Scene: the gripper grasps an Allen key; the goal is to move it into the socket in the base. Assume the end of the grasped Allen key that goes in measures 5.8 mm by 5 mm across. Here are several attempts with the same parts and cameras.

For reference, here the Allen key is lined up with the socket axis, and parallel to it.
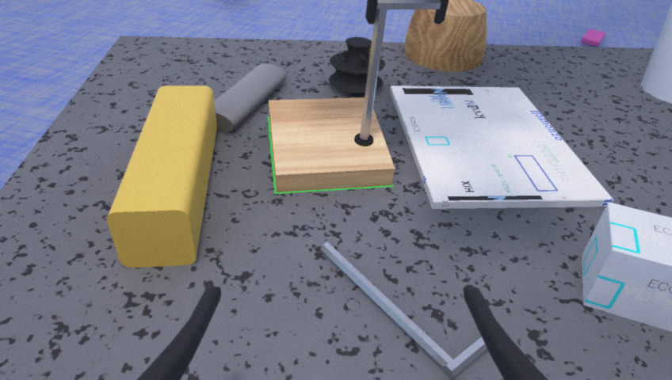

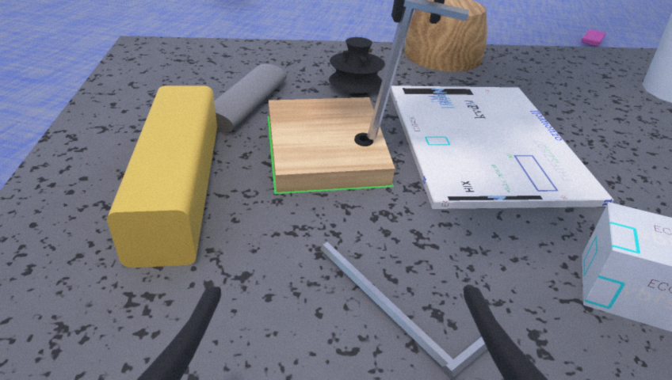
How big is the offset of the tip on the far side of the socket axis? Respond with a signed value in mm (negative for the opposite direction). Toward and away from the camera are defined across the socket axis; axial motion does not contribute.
-0.8

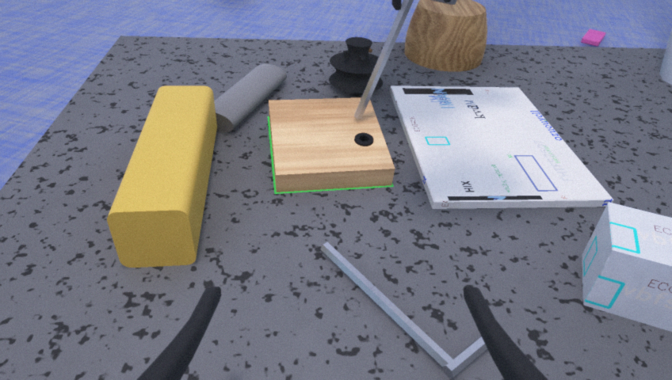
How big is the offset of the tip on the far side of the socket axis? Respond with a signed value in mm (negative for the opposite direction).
19.6

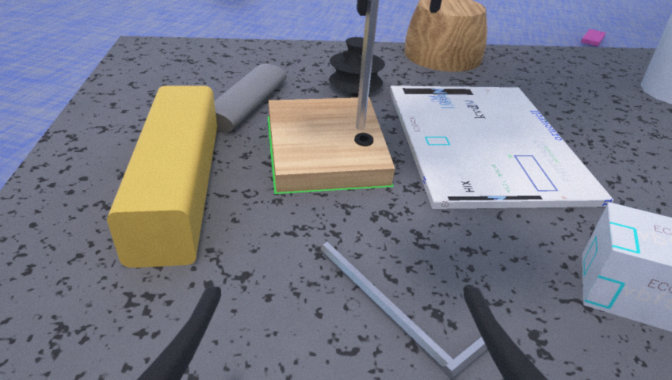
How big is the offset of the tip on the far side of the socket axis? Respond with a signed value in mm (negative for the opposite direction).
-1.2

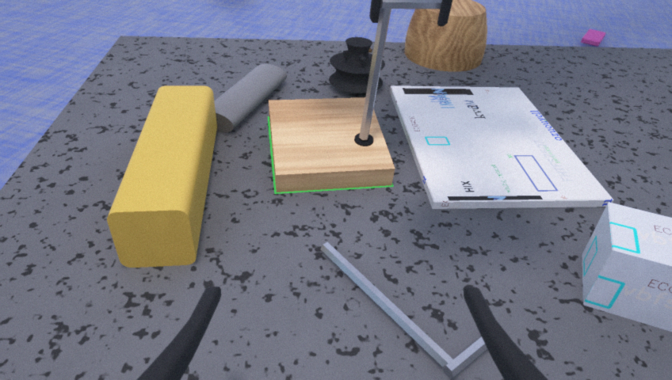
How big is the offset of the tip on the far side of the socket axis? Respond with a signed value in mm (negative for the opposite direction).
-2.2

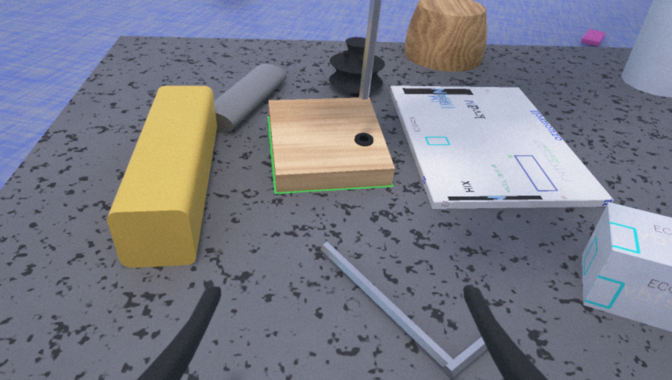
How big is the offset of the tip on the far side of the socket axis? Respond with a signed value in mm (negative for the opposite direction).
-0.7
